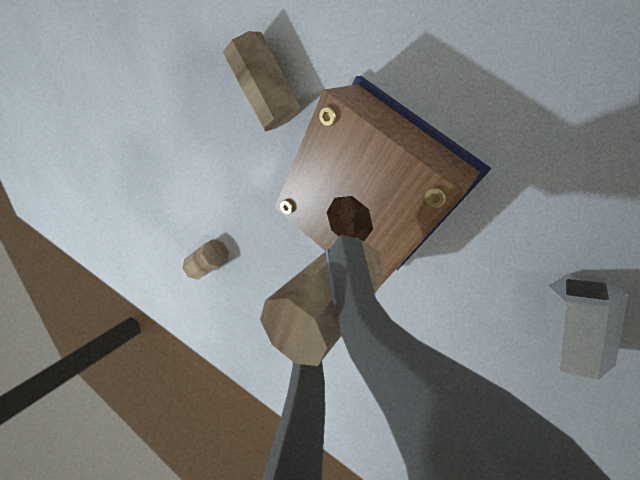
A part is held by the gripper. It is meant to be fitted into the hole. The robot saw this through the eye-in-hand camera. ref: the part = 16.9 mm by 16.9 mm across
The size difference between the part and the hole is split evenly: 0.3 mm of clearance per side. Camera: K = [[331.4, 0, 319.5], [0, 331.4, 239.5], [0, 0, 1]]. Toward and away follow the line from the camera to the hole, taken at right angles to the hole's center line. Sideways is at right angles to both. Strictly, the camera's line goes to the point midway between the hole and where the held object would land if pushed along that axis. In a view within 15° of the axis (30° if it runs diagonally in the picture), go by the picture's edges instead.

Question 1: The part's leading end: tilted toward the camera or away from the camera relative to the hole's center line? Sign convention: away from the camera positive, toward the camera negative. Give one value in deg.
1.7
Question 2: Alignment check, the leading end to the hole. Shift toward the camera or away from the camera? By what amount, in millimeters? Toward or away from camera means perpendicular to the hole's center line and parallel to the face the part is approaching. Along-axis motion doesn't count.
away, 6.8 mm
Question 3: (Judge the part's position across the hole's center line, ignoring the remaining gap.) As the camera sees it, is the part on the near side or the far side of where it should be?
the near side
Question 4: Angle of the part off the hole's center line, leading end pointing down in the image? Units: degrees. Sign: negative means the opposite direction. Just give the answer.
0.3
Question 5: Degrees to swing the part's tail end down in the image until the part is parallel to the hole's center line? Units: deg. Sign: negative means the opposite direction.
0.3
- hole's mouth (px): (349, 220)
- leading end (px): (357, 265)
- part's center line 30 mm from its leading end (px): (296, 327)
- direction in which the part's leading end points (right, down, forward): [0.53, -0.40, 0.75]
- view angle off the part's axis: 39.7 deg
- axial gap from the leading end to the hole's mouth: 20.6 mm
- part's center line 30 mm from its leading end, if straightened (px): (295, 329)
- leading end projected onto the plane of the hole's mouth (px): (385, 236)
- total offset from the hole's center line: 14.4 mm
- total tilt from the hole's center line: 1.7 deg
